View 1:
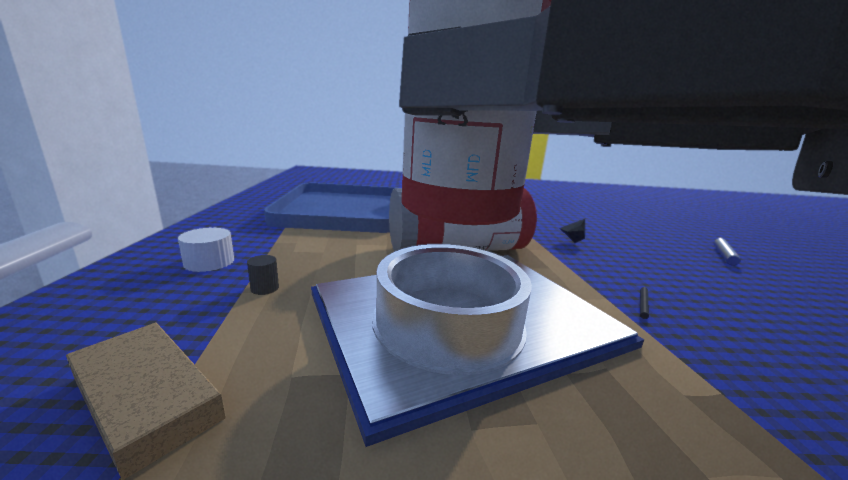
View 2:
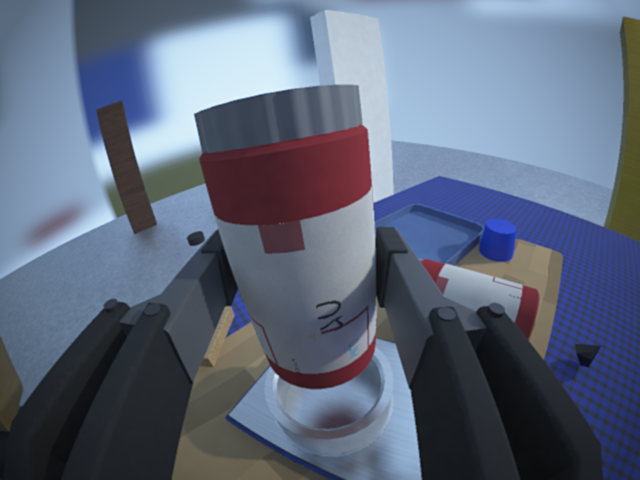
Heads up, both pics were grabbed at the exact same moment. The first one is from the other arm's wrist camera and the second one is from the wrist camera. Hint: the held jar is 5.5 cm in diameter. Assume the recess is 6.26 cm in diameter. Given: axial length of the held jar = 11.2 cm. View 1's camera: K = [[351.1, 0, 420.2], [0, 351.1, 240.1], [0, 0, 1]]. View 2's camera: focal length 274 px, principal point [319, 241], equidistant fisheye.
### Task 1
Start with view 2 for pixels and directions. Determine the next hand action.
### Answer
It's lined up and straight, so guide it straight in.
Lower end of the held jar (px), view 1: [459, 208]
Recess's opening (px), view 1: [453, 272]
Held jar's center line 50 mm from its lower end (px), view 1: [471, 93]
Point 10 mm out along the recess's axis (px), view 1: [455, 254]
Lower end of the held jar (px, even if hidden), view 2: [320, 345]
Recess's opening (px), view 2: [327, 379]
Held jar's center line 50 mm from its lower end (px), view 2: [304, 263]
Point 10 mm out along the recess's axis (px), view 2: [325, 370]
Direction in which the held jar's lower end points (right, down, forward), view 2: [0.13, 0.87, 0.48]
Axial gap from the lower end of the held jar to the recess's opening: 34 mm
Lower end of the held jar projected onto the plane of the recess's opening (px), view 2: [328, 379]
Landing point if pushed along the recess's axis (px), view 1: [452, 272]
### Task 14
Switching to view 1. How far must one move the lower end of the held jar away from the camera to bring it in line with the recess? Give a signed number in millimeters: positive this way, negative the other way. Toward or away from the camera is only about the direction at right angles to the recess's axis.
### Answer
0
